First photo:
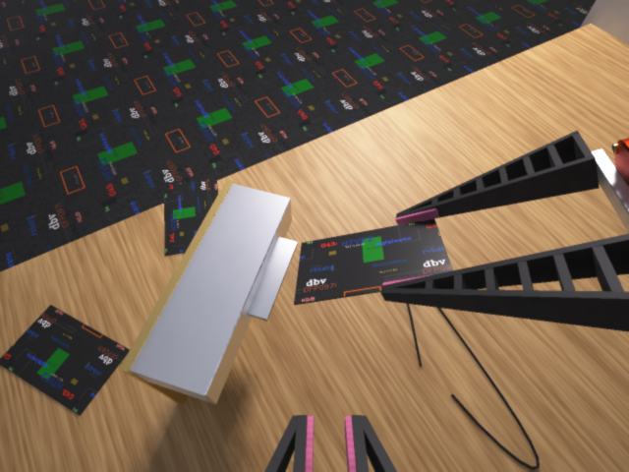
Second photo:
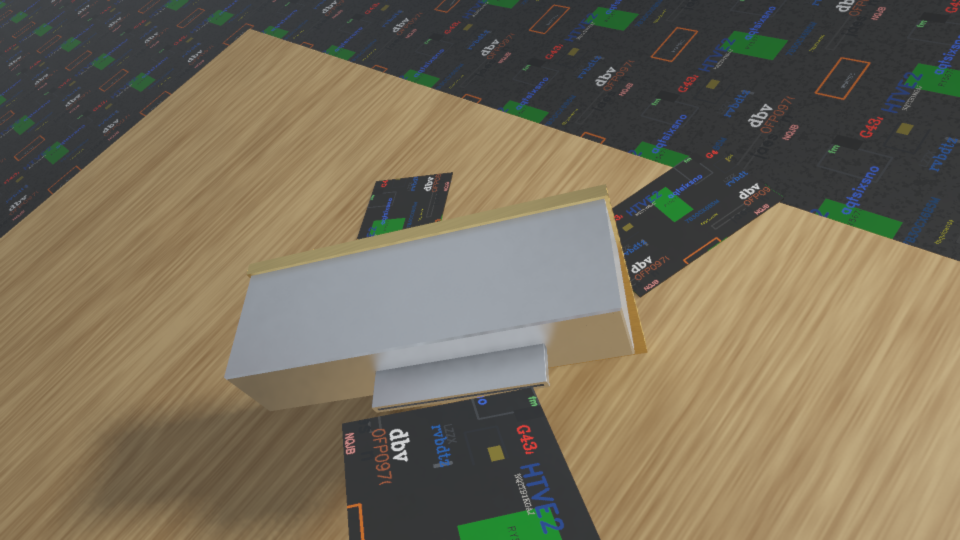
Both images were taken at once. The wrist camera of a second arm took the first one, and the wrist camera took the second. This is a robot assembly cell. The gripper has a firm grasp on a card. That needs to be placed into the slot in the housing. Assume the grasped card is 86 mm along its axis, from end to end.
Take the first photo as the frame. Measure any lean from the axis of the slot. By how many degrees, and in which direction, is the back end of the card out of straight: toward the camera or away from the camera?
7°, toward the camera

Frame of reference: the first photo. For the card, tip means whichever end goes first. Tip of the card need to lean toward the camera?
Yes

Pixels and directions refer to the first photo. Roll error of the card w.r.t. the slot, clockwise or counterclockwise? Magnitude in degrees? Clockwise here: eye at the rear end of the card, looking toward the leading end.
Clockwise, 18°

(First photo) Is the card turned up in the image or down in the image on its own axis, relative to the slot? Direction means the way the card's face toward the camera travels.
Up

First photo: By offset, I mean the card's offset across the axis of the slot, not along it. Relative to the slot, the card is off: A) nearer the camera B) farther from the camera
A

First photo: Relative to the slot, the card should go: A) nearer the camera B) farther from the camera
B
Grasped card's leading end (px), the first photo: (298, 271)
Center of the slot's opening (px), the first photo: (283, 279)
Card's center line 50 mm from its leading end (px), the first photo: (380, 257)
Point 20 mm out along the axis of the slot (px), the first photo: (313, 288)
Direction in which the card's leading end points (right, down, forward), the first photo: [-0.97, 0.18, 0.18]
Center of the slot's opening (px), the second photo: (458, 397)
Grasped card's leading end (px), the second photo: (439, 405)
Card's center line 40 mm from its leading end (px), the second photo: (469, 524)
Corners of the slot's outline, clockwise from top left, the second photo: (379, 408), (540, 384), (541, 386), (381, 410)
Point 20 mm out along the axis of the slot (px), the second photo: (456, 460)
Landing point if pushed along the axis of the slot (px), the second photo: (441, 373)
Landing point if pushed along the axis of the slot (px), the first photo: (282, 266)

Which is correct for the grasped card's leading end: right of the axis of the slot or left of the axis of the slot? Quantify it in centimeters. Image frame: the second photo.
Left, 0.53 cm

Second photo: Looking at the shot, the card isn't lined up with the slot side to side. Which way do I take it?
Right
